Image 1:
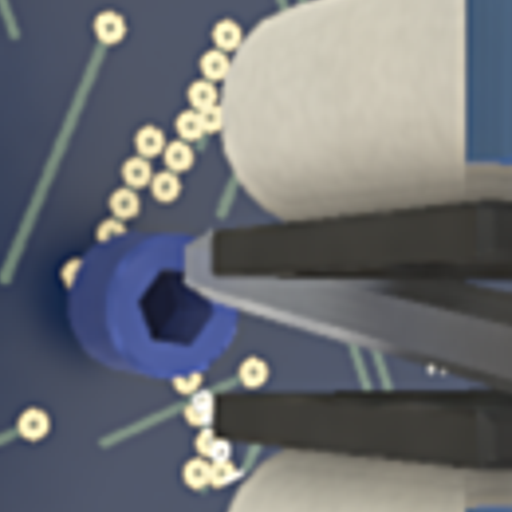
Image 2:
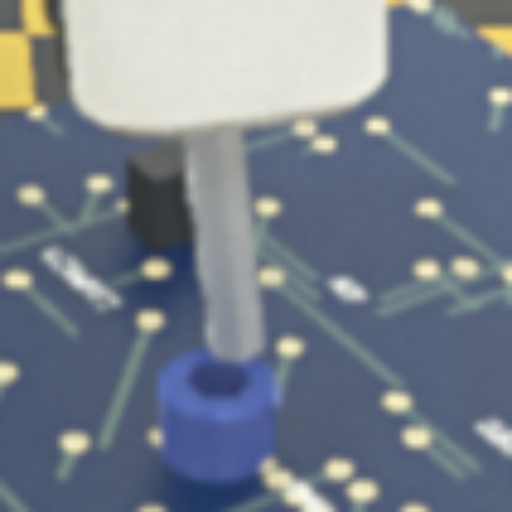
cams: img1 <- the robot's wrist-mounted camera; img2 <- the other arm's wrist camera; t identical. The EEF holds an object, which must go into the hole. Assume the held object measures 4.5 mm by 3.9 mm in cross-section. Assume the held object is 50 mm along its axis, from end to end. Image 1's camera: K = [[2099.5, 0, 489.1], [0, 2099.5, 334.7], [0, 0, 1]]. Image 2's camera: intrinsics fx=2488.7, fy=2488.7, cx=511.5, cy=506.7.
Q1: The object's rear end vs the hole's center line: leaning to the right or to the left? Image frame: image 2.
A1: Left
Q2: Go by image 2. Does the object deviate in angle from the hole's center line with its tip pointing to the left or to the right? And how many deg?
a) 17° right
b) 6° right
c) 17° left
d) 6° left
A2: b
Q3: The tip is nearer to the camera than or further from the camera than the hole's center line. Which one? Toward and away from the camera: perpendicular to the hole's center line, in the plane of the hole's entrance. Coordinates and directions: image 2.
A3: Further
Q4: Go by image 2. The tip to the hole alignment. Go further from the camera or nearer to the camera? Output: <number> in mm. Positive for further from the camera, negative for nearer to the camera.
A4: -3.1
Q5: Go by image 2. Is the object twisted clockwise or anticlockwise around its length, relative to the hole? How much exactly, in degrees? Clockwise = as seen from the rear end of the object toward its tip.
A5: Clockwise, 23°
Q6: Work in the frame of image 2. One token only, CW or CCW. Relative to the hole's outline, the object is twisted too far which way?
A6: CW
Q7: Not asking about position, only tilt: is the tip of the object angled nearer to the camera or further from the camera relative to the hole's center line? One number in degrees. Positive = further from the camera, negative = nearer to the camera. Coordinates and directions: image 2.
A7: 4
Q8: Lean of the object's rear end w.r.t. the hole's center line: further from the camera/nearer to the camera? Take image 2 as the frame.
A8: Nearer
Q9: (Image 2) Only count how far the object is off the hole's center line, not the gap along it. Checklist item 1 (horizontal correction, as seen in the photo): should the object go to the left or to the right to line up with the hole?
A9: Left
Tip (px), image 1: (213, 264)
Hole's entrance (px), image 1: (176, 307)
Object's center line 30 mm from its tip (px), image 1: (410, 316)
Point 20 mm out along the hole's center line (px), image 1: (335, 328)
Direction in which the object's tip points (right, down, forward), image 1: [-0.44, -0.12, 0.89]
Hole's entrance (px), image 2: (218, 379)
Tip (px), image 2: (237, 346)
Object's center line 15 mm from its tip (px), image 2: (218, 190)
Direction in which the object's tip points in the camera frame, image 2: [0.01, 0.72, 0.69]
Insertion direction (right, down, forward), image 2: [-0.09, 0.77, 0.63]
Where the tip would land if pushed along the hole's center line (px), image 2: (236, 356)
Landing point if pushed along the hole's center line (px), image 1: (207, 263)
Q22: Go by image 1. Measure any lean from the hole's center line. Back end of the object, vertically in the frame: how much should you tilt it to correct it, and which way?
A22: 3°, up
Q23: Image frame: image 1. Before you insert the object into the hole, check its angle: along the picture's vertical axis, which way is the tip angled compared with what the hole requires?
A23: Up
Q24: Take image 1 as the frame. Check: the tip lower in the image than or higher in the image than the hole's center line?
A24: Higher
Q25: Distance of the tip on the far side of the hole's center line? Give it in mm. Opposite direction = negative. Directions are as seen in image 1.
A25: 1.7
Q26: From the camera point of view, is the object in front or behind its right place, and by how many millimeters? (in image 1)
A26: Behind, 1.7 mm
